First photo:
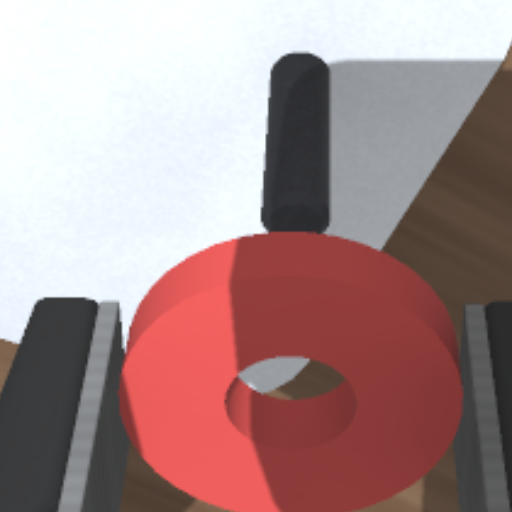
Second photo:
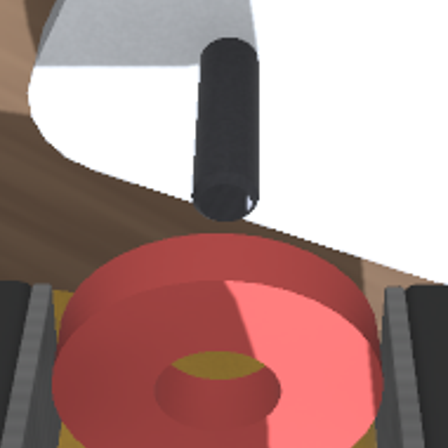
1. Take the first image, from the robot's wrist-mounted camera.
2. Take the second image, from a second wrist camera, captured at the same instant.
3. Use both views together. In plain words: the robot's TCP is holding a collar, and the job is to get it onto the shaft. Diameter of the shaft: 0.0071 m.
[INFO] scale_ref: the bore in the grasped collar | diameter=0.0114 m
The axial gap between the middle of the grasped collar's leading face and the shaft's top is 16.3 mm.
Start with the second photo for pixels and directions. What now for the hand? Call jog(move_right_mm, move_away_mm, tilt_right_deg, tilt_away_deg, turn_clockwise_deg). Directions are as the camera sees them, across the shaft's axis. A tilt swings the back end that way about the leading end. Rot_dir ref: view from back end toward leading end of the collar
jog(0.2, -0.8, 0, -2, 0)
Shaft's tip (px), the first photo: [295, 223]
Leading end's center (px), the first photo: [292, 354]
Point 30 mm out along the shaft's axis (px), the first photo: [286, 506]
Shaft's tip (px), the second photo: [225, 203]
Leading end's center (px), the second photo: [219, 340]
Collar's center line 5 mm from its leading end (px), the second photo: [217, 390]
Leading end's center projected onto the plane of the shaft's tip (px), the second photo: [223, 208]
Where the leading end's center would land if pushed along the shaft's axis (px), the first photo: [297, 218]
